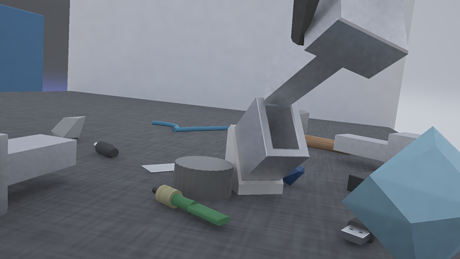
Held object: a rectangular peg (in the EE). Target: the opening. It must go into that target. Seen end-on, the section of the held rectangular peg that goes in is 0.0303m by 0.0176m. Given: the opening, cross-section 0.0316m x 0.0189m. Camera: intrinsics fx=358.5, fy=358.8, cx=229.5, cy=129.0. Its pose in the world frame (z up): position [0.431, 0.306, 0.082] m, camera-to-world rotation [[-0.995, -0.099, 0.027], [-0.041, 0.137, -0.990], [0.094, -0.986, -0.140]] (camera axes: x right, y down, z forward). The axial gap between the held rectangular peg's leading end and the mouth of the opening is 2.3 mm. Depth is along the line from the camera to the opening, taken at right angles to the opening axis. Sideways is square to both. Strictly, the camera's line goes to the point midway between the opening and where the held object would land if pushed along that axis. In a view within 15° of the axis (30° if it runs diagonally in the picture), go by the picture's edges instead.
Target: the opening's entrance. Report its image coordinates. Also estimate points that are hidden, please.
(282, 126)
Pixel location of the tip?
(276, 85)
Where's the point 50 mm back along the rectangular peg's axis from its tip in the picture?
(322, 45)
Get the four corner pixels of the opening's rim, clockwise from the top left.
(265, 104), (290, 106), (300, 148), (273, 147)
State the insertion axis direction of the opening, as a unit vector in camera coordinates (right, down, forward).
[-0.32, 0.46, 0.83]
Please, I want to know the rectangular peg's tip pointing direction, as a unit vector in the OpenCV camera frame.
[-0.43, 0.35, 0.83]
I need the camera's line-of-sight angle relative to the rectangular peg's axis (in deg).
44°
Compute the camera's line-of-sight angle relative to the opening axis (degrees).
39°
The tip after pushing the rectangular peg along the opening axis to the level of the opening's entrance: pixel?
(275, 87)
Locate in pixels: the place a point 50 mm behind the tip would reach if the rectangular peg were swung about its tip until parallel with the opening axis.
(313, 36)
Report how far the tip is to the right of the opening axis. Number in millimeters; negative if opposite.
-20.7
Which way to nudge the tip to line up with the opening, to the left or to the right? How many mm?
right, 20.7 mm
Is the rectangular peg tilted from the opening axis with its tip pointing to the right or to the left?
left
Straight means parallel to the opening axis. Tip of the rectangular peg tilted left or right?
Left
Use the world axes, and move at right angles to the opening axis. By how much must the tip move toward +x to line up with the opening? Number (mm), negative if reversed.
-6.3
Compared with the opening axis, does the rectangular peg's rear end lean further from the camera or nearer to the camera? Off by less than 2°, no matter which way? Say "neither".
neither
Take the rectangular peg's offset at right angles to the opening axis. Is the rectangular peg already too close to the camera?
No
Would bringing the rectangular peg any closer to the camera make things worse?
No
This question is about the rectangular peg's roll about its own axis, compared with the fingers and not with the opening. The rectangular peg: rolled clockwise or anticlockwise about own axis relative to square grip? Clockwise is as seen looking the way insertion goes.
clockwise
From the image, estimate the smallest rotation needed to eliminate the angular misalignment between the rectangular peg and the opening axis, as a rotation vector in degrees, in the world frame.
[4, 6, -5]
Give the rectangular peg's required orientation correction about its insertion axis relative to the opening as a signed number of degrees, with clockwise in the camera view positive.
-13°
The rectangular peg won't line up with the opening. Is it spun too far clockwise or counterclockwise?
It's spun 13° too far clockwise.
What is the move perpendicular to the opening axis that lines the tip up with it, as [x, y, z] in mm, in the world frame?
[-6.3, 17.0, -24.4]
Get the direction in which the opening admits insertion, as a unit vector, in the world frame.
[0.29, -0.75, -0.60]
